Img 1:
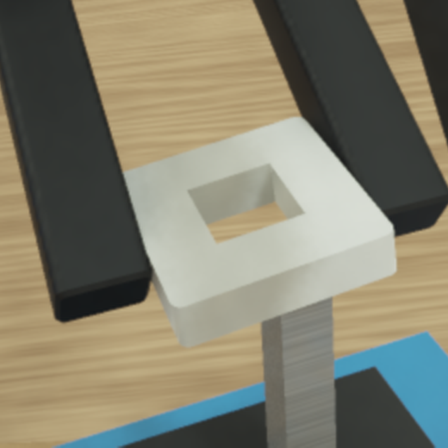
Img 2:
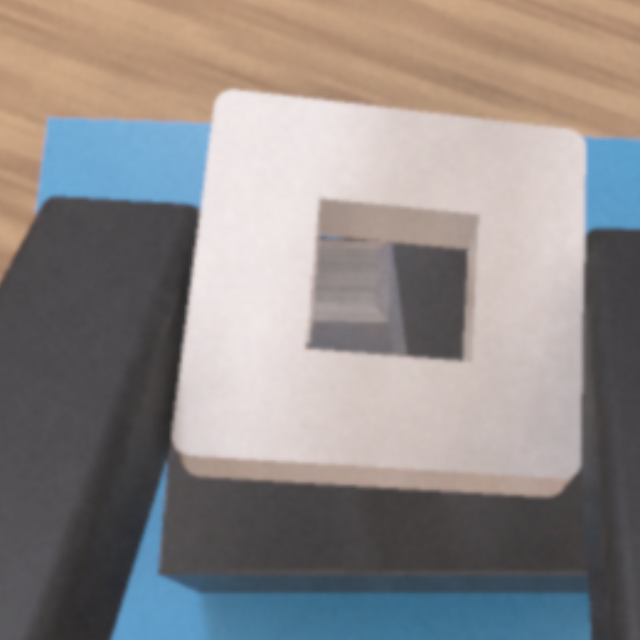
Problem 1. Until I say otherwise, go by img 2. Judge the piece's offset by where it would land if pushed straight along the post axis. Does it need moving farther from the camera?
Yes.
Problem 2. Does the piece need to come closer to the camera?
No.
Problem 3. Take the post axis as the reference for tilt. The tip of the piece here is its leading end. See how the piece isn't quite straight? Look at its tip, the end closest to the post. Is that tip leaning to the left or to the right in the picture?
Left
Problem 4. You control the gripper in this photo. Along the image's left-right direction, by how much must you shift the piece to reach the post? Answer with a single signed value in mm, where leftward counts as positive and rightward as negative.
+2.6 mm
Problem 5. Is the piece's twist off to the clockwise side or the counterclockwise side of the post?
clockwise
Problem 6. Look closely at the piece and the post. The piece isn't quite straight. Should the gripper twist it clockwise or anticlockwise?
anticlockwise
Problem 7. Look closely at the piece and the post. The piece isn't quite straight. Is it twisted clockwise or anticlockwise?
clockwise
